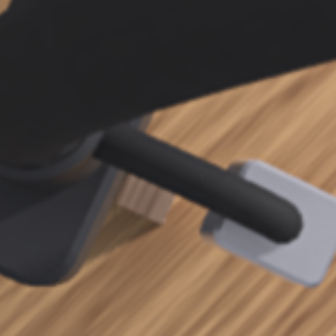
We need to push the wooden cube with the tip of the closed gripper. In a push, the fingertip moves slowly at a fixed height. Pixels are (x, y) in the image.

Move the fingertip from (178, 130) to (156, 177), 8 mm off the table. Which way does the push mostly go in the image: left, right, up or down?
down

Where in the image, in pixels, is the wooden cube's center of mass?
(149, 191)

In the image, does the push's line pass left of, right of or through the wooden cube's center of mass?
Through it

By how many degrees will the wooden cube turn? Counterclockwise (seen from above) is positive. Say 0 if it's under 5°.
0
